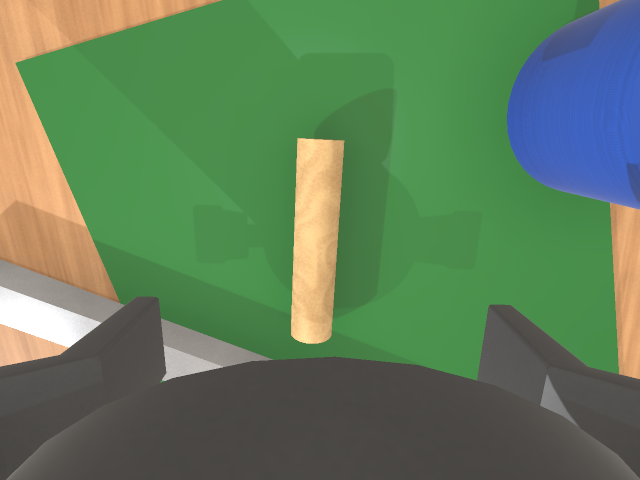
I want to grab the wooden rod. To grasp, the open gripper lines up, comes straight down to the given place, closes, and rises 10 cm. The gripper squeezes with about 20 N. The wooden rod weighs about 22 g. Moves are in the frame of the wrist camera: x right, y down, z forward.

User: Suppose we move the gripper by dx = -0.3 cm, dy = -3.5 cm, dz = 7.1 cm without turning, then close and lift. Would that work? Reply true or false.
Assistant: false

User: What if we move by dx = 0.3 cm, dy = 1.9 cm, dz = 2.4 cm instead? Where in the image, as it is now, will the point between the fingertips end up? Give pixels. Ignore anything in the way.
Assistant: (329, 379)

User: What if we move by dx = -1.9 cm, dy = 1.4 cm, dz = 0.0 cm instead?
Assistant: (252, 393)

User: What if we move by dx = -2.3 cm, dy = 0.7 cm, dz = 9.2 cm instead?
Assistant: (275, 305)

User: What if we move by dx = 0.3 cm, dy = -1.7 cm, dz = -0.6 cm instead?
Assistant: (335, 281)

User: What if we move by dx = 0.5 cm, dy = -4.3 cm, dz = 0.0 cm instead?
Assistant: (341, 179)

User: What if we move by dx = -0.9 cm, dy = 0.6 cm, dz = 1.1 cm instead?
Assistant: (292, 351)

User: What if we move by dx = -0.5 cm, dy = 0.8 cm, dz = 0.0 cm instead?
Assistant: (305, 369)

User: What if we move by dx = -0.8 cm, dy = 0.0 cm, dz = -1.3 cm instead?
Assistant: (287, 356)
